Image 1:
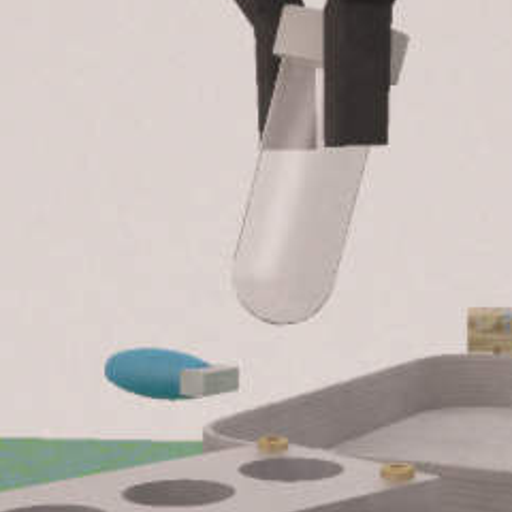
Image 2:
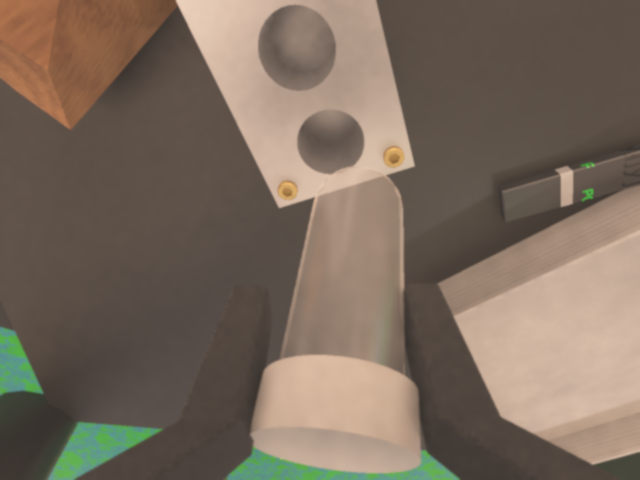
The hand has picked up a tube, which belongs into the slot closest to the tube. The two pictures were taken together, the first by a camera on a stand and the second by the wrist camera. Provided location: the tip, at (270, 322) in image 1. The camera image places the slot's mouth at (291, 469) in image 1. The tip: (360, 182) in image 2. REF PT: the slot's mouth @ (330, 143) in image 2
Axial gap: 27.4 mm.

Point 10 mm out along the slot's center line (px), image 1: (290, 417)
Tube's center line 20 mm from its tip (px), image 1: (296, 220)
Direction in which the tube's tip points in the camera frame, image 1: [-0.24, 0.95, 0.19]
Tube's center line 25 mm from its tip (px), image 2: (351, 266)
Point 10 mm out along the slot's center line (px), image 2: (331, 157)
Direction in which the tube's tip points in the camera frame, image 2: [0.12, -0.74, 0.66]
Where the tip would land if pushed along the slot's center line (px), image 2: (353, 140)
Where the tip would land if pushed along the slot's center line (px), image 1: (272, 462)
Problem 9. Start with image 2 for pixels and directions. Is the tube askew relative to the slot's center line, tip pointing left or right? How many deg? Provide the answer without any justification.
8 degrees right
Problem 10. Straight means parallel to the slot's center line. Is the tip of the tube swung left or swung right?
It's swung right.
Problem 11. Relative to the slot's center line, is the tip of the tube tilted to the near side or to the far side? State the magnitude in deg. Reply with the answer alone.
12 degrees to the near side
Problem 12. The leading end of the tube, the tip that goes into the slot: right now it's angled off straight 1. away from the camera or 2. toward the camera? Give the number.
2
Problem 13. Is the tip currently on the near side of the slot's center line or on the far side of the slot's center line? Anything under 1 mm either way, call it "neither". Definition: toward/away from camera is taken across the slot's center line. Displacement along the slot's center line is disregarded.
neither
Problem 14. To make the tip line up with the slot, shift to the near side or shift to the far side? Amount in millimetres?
0 mm
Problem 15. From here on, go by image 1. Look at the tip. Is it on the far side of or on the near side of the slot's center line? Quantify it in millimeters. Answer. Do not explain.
6 mm to the far side
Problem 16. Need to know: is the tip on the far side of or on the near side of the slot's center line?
Far side
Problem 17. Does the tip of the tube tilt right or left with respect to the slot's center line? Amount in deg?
15 degrees left
